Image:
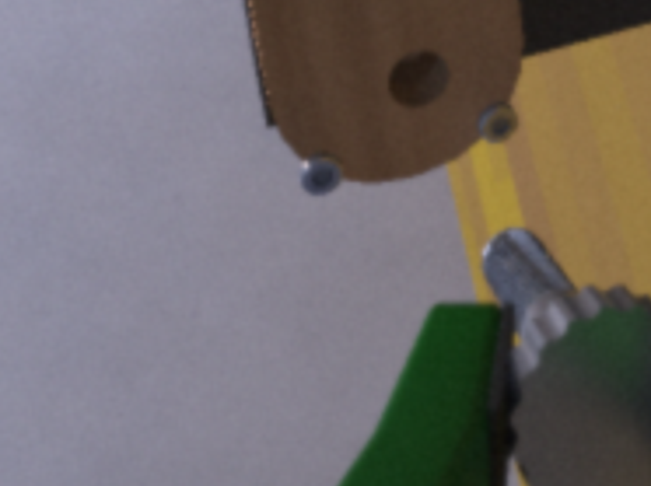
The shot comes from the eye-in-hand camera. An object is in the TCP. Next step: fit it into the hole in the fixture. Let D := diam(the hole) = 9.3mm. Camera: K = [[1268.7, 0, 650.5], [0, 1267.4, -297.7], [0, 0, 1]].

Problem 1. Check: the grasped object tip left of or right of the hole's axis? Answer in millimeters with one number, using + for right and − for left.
1
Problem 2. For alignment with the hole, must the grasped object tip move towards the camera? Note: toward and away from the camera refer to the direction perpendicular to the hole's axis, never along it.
Yes
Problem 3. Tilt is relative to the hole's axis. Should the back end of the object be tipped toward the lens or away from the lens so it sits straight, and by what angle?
Away from the lens, 17°
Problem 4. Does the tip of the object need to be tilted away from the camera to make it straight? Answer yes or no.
no
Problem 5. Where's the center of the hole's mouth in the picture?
[418, 79]
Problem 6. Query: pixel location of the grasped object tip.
[512, 258]
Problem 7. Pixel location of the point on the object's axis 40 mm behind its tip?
[606, 402]
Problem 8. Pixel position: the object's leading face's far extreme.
[525, 285]
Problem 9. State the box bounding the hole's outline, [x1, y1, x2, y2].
[387, 50, 449, 107]
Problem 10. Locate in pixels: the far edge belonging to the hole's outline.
[430, 103]
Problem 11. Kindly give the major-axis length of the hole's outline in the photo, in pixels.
65 px
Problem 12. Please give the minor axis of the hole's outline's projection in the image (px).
53 px
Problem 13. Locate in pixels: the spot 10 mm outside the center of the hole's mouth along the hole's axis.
[433, 112]
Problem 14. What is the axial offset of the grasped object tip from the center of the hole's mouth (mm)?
39 mm
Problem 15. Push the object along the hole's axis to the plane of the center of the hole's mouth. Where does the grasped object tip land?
[439, 101]
